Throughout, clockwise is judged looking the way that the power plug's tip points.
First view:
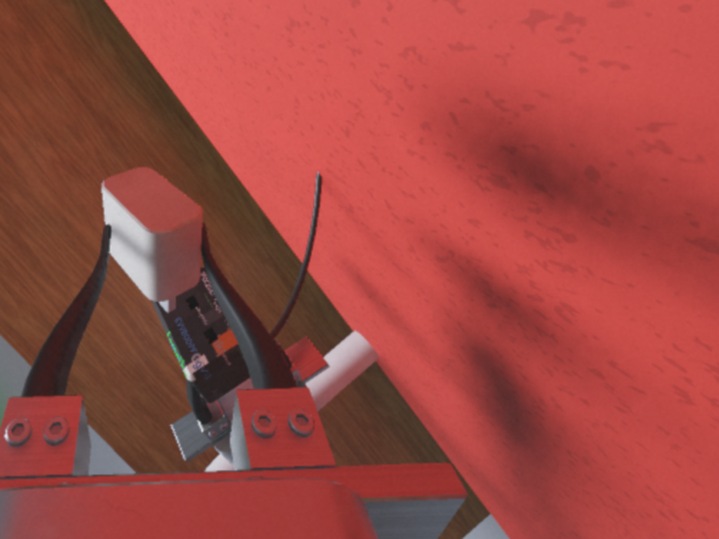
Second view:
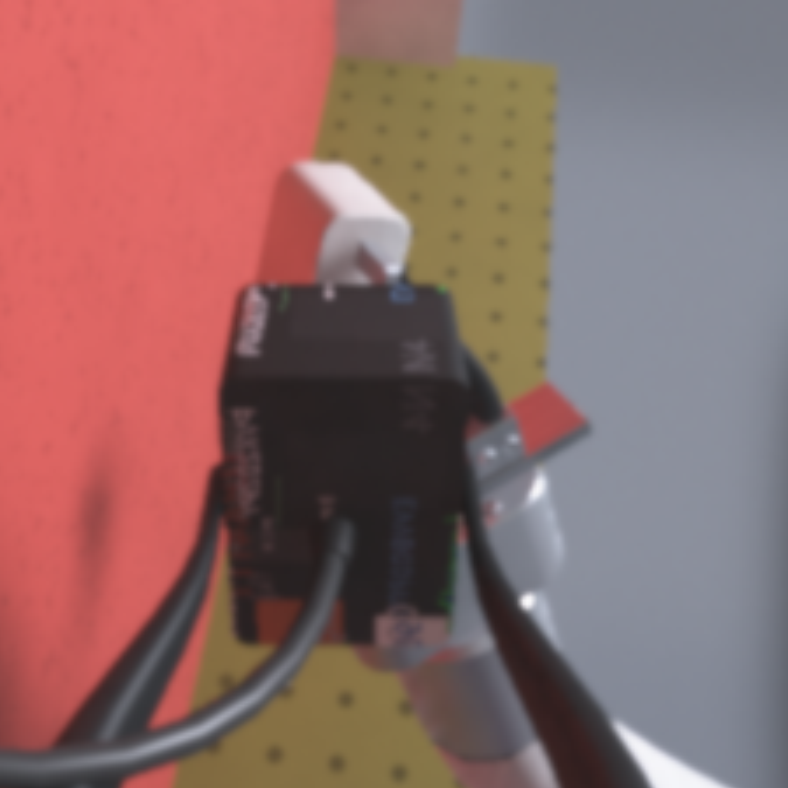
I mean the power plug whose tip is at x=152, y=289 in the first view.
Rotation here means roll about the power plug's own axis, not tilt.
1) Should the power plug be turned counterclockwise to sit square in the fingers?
no
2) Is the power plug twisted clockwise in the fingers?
no
